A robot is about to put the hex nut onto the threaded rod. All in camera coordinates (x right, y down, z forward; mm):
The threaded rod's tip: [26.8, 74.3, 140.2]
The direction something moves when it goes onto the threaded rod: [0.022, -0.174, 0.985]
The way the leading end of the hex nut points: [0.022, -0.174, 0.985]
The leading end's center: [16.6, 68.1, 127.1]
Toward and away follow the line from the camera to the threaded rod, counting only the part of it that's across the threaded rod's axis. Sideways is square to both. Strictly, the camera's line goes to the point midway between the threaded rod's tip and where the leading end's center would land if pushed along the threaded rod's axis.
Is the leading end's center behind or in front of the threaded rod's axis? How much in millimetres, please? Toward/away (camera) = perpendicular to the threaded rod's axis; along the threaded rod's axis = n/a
10.1 mm in front
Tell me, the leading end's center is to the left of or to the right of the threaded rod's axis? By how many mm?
8.0 mm left
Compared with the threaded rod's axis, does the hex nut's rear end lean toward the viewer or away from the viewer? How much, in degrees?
0 degrees
